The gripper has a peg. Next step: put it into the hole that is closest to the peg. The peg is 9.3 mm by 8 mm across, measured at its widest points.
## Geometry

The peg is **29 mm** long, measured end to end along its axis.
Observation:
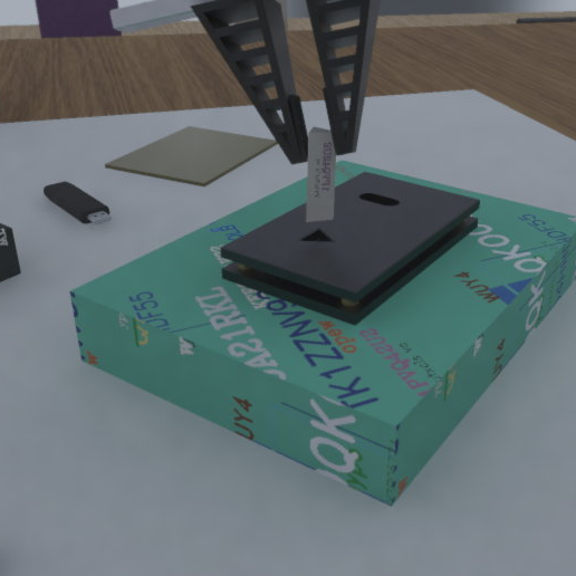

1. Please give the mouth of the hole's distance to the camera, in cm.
24.7 cm
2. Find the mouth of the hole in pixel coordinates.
(317, 236)
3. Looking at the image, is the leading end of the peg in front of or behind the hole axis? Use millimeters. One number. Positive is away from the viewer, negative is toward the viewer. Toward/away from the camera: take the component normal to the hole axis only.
-0.2
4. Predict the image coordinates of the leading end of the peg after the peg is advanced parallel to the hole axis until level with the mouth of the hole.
(316, 236)
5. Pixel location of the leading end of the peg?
(316, 218)
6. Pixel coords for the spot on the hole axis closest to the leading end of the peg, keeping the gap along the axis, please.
(317, 217)
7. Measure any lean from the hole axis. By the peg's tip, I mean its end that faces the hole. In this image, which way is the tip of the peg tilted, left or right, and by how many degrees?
Left, 2 degrees
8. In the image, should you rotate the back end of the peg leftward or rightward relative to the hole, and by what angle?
Leftward, 2°
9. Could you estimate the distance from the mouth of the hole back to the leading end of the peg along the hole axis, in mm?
6.6
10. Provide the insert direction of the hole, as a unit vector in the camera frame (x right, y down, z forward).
[-0.04, 0.89, 0.45]
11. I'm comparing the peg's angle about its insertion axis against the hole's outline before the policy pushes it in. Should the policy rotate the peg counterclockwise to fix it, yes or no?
No.
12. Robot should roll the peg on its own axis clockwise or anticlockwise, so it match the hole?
clockwise
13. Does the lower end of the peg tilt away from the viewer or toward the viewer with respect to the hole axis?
toward
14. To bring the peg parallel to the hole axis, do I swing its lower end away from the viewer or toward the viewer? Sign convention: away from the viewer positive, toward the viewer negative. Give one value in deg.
+4
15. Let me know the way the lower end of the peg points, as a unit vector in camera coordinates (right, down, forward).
[-0.06, 0.92, 0.38]
